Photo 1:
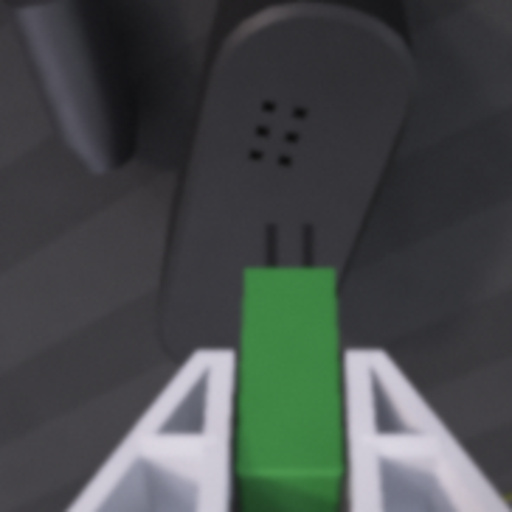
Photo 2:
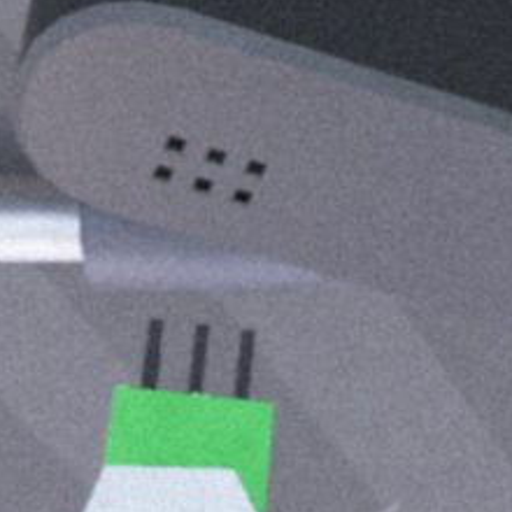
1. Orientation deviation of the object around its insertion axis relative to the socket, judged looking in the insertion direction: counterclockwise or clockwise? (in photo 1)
counterclockwise
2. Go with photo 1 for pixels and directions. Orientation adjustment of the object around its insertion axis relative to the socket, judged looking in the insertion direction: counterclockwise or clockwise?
clockwise
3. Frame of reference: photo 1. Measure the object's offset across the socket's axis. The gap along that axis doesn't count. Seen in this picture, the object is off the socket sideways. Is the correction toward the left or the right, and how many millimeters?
Toward the left, 1.4 mm
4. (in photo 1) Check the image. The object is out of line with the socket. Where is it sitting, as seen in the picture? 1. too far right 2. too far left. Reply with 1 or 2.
1
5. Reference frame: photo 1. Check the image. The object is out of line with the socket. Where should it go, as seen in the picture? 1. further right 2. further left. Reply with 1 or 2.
2
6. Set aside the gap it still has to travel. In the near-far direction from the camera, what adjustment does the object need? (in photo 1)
Move it nearer the camera.
